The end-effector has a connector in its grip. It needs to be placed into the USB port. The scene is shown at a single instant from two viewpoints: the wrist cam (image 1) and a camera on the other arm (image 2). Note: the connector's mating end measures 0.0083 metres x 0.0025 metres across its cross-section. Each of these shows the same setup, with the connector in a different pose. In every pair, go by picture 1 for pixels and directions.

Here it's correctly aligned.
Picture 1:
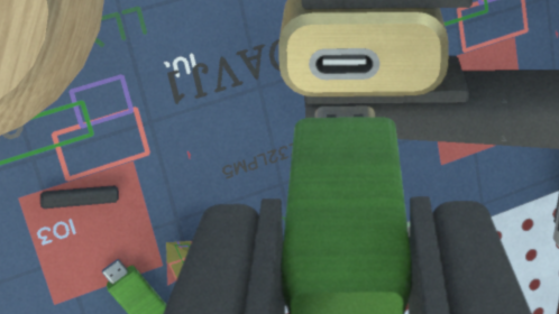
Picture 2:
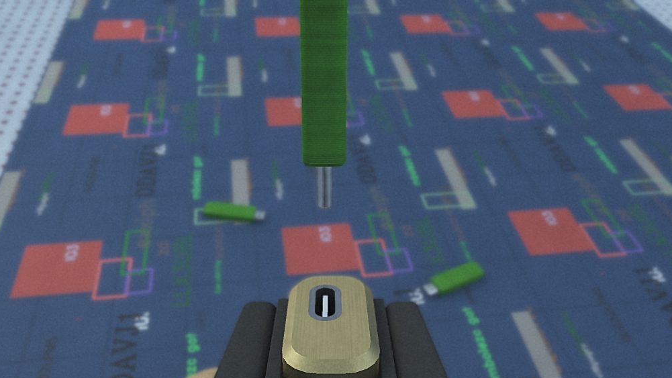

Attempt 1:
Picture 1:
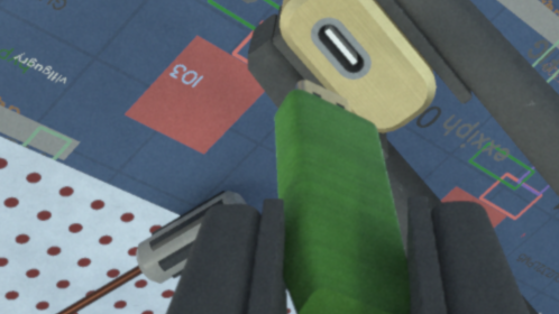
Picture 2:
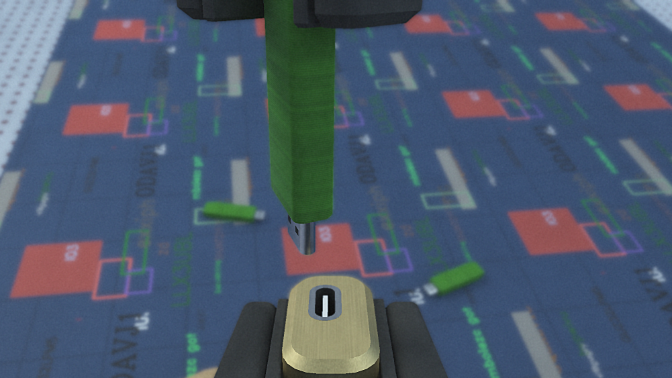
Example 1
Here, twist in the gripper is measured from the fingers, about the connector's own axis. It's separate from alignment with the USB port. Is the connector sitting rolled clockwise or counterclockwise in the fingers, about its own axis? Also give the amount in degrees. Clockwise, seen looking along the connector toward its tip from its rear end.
clockwise, 31°
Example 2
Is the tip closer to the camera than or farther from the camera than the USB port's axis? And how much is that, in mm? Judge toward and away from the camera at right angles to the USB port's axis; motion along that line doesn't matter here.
farther, 2.7 mm
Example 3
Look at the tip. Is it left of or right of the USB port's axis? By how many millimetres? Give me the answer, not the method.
left, 2.5 mm
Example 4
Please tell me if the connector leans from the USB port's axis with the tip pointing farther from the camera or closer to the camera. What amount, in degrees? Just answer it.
closer, 5°
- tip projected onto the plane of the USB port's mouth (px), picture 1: (323, 65)

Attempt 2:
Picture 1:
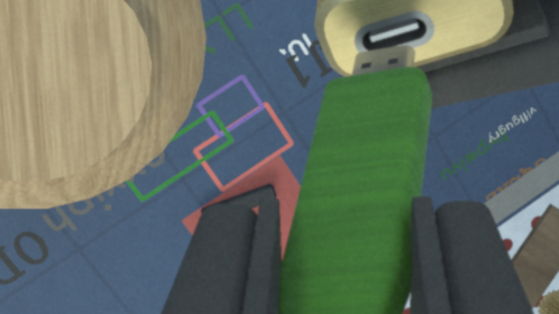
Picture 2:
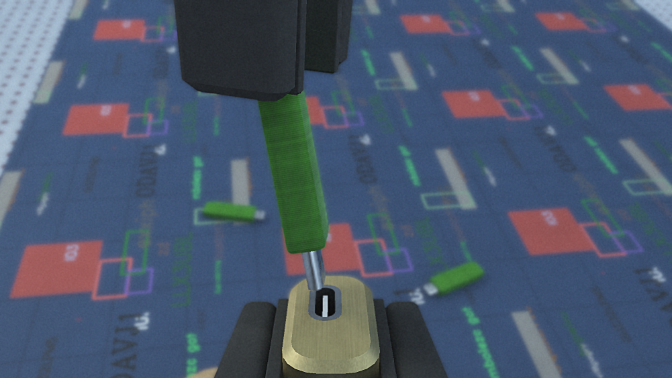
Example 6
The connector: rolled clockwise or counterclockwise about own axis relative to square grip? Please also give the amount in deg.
counterclockwise, 18°
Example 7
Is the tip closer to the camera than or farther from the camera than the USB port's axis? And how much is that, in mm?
farther, 1.7 mm
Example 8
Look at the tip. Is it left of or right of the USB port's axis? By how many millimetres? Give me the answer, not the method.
left, 1.3 mm
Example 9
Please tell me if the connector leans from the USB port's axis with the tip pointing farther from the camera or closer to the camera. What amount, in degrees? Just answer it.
closer, 13°
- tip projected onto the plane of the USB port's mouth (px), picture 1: (385, 46)

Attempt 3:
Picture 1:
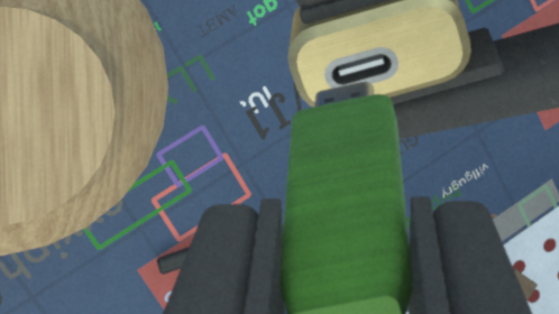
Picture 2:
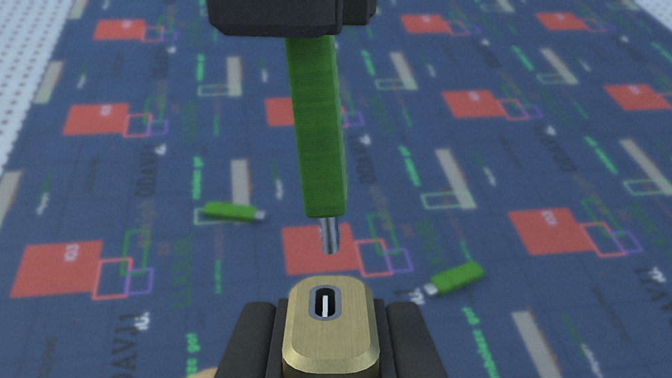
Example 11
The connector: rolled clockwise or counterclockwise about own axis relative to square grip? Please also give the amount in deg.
counterclockwise, 13°
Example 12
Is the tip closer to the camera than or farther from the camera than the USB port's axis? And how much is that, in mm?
closer, 0.5 mm
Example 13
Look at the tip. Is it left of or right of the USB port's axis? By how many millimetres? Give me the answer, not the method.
left, 2.5 mm
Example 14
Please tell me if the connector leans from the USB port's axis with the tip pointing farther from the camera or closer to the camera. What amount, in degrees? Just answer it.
closer, 6°
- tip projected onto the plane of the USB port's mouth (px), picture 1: (344, 66)

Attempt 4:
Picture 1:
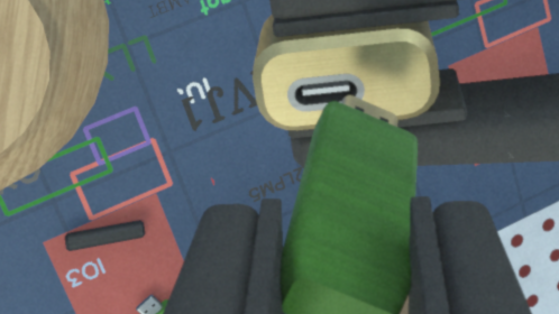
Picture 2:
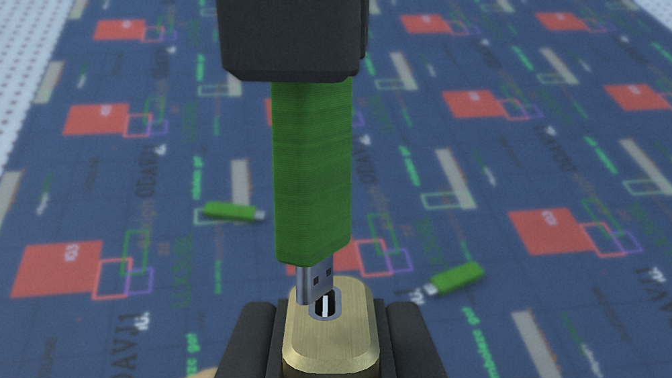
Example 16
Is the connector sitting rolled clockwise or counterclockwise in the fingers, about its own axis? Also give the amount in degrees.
clockwise, 24°
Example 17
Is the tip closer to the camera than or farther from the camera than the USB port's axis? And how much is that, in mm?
farther, 0.8 mm
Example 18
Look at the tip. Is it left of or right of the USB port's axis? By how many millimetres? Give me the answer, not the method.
right, 6.1 mm
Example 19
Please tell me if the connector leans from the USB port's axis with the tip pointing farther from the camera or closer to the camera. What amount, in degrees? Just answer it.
closer, 1°
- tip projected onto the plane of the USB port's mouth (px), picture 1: (368, 97)
